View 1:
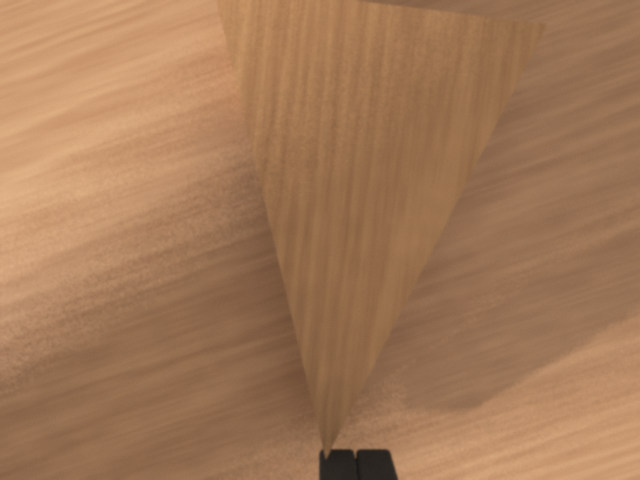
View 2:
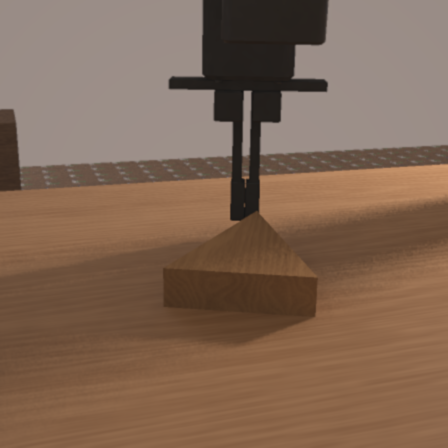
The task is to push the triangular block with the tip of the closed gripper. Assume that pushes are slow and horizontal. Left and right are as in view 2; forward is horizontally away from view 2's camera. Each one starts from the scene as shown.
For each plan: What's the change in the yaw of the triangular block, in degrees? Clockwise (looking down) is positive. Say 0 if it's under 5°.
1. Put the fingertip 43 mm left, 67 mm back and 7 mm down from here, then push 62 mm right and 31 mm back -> -55
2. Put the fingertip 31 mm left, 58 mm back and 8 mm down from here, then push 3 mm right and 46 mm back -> -20
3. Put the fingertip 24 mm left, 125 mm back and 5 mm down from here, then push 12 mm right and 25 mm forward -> 0
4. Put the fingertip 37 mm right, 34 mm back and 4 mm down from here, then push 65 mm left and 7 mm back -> -46
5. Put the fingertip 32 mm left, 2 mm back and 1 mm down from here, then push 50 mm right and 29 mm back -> 26
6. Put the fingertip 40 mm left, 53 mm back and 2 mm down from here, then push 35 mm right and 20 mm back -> 0
